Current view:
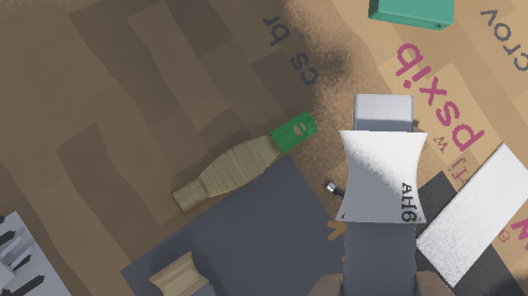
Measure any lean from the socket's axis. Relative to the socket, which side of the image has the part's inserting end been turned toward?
Left

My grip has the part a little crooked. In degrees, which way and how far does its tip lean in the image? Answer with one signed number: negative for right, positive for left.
2.4°

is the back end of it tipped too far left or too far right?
right

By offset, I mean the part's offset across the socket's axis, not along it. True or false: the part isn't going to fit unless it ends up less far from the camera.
True

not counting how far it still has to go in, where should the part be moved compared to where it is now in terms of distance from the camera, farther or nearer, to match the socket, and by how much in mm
nearer, 2.1 mm

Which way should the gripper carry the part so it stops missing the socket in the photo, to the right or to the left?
It should carry it to the right.

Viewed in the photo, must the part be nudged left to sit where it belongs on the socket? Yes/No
No

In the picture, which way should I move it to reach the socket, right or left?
right

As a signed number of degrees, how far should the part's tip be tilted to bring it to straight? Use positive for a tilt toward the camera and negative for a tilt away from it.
-7.2°
